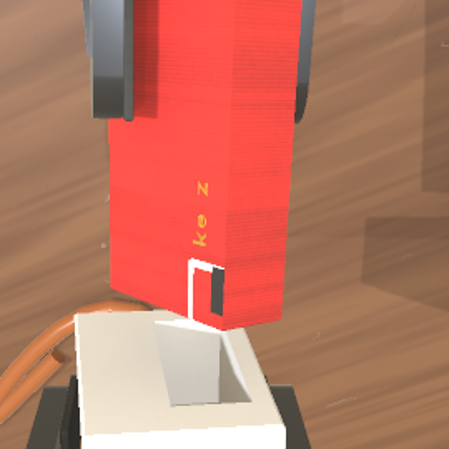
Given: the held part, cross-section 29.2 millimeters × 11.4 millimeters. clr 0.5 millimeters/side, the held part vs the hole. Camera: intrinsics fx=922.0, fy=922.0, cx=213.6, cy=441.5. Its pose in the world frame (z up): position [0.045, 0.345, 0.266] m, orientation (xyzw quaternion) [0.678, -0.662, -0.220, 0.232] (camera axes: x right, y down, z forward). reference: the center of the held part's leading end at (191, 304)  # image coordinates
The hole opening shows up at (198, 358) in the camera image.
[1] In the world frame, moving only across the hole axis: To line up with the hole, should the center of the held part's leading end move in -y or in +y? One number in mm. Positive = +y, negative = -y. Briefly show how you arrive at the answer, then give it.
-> Move right ≈ 1.2 mm, along [0.00, -1.00, 0.00]
Move away from the camera ≈ 1.7 mm, along [-0.09, 0.00, -1.00]
y: 1.2 × -1.0 + 1.7 × 0.0 = -1.2 mm
So: -1.2

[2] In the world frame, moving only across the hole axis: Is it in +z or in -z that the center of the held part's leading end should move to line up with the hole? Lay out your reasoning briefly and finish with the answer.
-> Move right ≈ 1.2 mm, along [0.00, -1.00, 0.00]
Move away from the camera ≈ 1.7 mm, along [-0.09, 0.00, -1.00]
z: 1.2 × 0.0 + 1.7 × -1.0 = -1.7 mm
So: -z

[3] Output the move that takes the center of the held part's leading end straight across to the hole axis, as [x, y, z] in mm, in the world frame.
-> [-0.1, -1.2, -1.7]

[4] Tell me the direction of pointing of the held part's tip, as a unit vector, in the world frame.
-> [-0.97, 0.01, 0.25]

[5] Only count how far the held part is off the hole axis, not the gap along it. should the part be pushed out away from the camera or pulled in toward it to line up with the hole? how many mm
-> pushed out away from the camera, 1.7 mm

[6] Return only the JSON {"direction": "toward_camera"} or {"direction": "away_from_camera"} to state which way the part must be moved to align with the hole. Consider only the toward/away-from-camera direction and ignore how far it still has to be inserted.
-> {"direction": "away_from_camera"}

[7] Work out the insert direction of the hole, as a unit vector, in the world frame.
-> [-1.00, 0.00, 0.09]

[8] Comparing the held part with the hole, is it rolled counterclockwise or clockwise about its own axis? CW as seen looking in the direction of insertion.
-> Counterclockwise

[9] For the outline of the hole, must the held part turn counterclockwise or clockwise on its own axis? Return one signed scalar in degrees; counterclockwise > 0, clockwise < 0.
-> -30

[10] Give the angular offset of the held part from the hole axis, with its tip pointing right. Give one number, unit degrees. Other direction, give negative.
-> -1

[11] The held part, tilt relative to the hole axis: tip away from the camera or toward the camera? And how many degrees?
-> 9 degrees toward

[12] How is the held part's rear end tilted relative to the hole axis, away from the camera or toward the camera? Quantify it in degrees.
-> 9 degrees away

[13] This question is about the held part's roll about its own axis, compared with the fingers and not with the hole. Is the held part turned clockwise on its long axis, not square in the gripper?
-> No

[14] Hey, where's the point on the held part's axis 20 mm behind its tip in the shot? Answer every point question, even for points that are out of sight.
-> (195, 173)

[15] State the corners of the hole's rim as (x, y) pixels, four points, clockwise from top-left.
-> (151, 321), (220, 318), (252, 401), (170, 406)

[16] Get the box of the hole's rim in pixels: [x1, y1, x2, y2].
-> [151, 318, 252, 406]

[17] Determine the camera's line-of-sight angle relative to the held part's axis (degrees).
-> 75

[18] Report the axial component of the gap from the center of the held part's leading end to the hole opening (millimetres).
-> 10.4

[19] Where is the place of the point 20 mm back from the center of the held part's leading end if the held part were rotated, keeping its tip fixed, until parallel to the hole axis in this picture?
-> (193, 177)

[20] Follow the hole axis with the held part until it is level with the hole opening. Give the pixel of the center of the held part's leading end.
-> (190, 363)

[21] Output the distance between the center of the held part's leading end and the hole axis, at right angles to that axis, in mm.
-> 2.0
